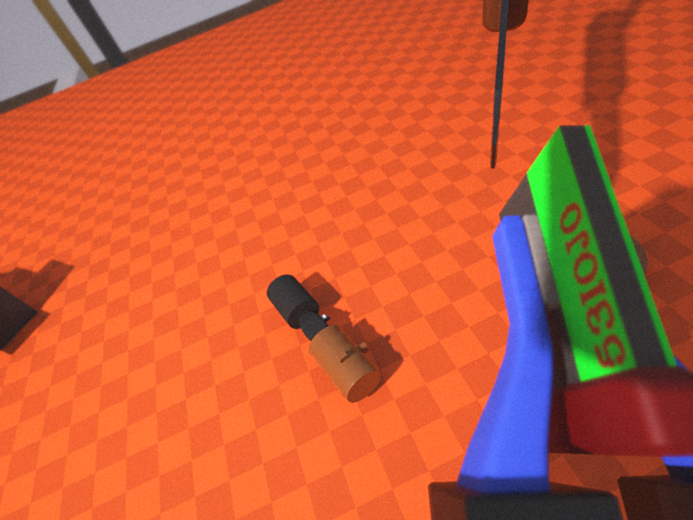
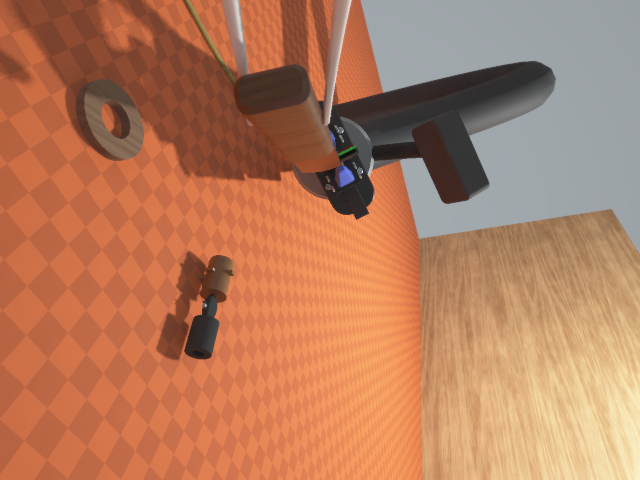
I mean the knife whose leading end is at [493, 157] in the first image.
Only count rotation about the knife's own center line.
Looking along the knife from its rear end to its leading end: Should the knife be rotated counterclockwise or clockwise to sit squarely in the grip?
Clockwise
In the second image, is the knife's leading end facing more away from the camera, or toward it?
Away
